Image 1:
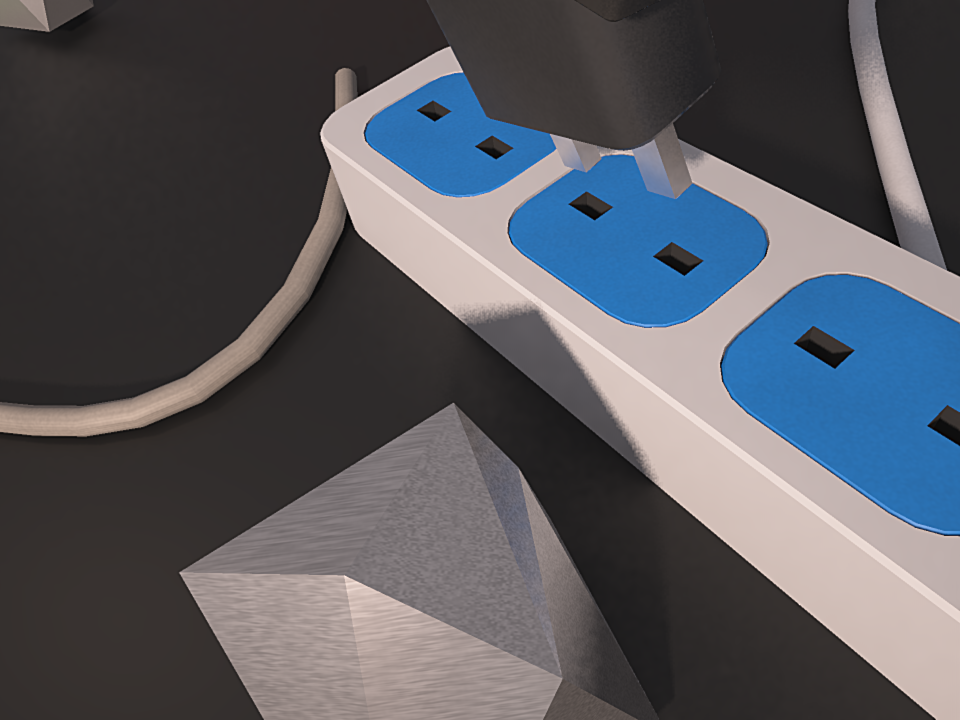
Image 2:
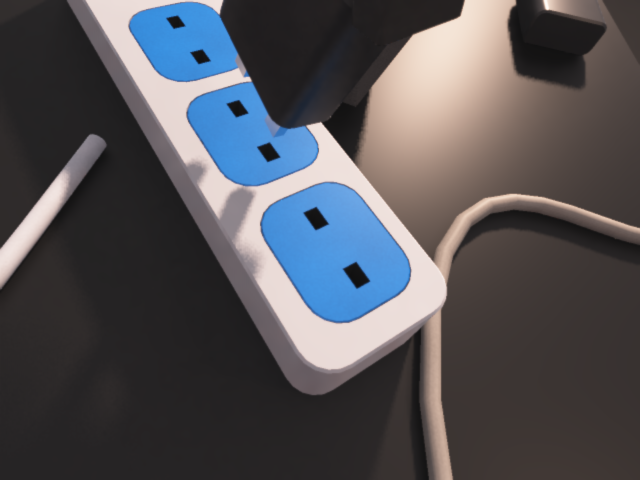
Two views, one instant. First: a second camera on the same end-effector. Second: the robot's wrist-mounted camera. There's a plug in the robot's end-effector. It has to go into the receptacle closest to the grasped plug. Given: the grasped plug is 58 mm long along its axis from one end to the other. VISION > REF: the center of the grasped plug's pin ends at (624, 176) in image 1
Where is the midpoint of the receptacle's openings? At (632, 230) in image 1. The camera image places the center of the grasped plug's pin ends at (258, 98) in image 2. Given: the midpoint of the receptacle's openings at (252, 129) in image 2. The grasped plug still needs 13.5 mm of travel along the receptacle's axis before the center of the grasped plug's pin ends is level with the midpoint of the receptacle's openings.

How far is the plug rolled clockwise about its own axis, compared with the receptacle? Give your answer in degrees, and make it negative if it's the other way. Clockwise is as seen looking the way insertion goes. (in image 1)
1

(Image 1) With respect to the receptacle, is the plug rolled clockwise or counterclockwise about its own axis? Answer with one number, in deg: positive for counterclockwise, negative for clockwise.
-1

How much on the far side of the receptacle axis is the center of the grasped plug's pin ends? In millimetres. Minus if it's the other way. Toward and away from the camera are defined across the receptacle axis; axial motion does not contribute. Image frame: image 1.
-0.8

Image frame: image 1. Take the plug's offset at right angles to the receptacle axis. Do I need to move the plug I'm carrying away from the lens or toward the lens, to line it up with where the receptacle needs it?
I need to move it away from the lens.

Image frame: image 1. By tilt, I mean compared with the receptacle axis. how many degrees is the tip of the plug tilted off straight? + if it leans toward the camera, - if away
+4°
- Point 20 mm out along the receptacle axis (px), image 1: (632, 141)
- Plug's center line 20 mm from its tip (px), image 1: (583, 74)
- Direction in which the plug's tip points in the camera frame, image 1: [0.44, 0.64, 0.63]
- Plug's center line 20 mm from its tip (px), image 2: (280, 55)
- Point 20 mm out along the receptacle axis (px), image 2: (254, 82)
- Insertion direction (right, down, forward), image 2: [-0.15, 0.50, 0.85]
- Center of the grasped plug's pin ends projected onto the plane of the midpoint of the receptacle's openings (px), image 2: (257, 129)
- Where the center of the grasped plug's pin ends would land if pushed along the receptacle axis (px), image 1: (624, 234)
